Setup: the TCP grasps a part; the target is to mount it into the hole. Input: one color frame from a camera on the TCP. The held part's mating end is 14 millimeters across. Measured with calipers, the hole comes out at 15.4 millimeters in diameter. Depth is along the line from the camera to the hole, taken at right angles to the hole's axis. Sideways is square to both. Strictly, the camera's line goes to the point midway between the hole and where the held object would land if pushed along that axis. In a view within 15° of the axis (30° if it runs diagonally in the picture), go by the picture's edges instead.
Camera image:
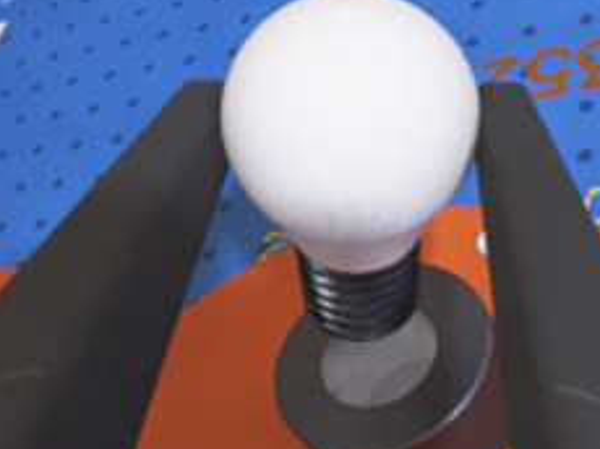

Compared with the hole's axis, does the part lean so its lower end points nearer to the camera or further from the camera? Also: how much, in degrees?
11° further
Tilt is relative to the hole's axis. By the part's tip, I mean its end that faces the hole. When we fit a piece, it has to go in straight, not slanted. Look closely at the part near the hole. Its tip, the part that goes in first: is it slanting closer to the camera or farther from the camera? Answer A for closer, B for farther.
B
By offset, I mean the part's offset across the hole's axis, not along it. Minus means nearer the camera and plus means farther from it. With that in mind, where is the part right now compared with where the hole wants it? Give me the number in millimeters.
-1 mm
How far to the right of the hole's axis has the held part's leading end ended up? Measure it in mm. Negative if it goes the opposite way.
2
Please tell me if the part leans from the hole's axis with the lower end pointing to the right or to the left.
Left
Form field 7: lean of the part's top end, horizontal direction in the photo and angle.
Right, 18°
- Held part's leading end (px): (360, 296)
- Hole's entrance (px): (378, 354)
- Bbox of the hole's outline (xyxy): [321, 304, 435, 406]
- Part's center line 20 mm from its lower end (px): (354, 184)
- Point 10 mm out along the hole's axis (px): (346, 311)
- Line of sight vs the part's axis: 36°
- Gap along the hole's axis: 12 mm
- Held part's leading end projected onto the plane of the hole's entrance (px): (399, 350)
